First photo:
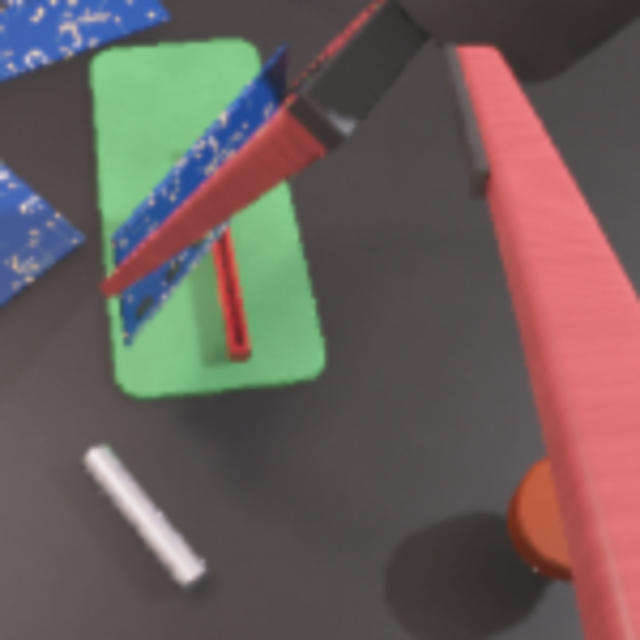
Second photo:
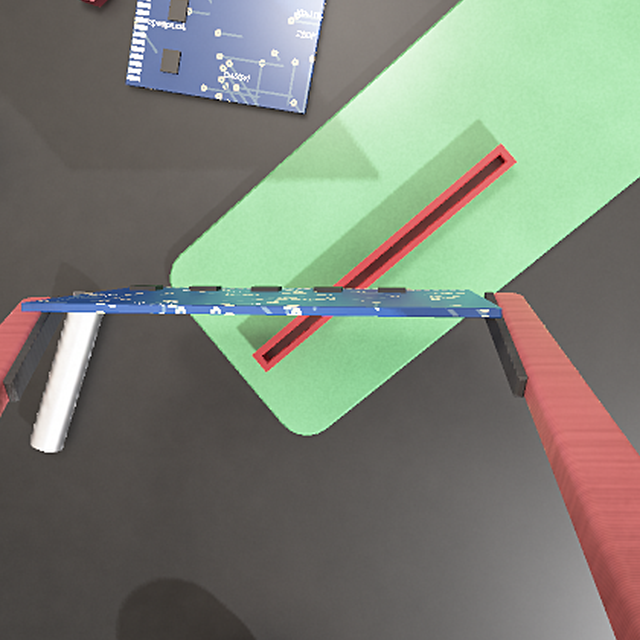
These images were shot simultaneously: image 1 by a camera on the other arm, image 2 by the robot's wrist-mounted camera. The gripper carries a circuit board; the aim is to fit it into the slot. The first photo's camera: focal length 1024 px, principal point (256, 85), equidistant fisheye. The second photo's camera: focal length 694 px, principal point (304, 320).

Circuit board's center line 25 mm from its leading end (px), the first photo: (206, 198)
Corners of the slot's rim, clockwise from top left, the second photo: (264, 353), (496, 157), (502, 164), (270, 359)
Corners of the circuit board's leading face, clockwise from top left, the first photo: (271, 165), (275, 167), (132, 343), (128, 341)
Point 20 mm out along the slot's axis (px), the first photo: (222, 200)
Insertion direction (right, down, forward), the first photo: [-0.04, 0.69, 0.72]
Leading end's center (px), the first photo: (206, 249)
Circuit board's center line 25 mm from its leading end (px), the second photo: (278, 298)
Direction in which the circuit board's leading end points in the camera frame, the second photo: [0.13, -0.10, 0.99]
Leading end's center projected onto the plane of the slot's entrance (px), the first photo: (206, 287)
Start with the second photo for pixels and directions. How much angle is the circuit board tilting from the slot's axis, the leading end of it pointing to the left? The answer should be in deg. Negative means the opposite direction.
0
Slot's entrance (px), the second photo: (378, 262)
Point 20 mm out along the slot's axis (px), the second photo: (375, 264)
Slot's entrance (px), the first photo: (221, 237)
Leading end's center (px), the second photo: (295, 291)
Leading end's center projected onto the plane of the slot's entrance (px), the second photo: (307, 286)
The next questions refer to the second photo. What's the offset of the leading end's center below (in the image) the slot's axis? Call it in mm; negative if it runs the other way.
6.5
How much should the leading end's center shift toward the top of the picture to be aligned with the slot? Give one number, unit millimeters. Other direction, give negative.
6.5
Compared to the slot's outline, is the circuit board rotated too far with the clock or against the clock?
with
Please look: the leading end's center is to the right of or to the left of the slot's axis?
Left
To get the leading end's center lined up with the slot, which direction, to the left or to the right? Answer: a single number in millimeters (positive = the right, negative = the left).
19.1
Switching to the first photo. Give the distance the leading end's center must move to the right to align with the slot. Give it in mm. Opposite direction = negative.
4.7
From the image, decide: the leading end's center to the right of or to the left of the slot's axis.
Left
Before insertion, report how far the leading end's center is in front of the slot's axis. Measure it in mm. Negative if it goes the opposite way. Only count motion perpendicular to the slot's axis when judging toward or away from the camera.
19.6
